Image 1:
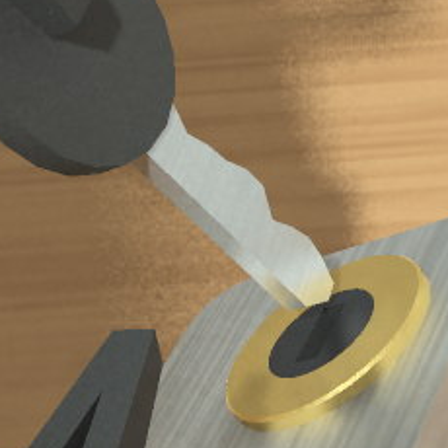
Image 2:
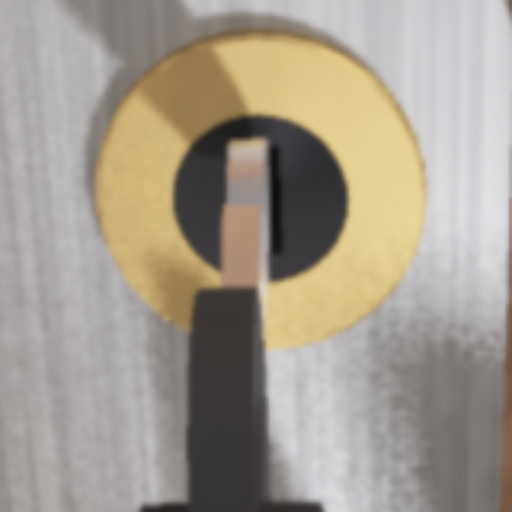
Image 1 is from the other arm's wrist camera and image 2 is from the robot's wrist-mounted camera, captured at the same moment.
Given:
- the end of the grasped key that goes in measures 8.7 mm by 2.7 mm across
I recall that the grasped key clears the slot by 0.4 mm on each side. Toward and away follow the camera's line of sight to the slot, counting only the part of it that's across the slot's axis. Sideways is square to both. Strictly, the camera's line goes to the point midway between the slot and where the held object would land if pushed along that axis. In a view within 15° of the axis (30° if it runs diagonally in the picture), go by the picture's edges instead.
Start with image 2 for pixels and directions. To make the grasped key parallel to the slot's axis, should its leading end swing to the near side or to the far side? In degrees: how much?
far side, 11 deg

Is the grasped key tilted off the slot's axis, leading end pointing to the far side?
no

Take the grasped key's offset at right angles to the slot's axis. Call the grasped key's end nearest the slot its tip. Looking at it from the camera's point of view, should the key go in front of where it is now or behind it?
behind

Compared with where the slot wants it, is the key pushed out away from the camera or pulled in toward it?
Pulled in

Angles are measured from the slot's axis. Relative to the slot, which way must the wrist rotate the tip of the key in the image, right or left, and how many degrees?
Right, 4 degrees
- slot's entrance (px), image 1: (320, 332)
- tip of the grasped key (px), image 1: (322, 294)
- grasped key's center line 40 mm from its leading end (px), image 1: (82, 58)
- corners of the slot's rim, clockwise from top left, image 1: (324, 308), (346, 302), (317, 357), (294, 363)
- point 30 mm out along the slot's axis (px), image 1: (161, 131)
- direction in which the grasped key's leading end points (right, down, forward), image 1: [0.53, 0.57, 0.63]
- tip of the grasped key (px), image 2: (250, 154)
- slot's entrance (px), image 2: (260, 200)
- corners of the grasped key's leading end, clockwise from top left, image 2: (232, 140), (266, 139), (268, 168), (234, 169)
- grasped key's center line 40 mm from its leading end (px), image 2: (234, 470)
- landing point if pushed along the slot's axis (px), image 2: (252, 146)
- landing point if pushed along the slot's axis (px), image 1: (331, 306)
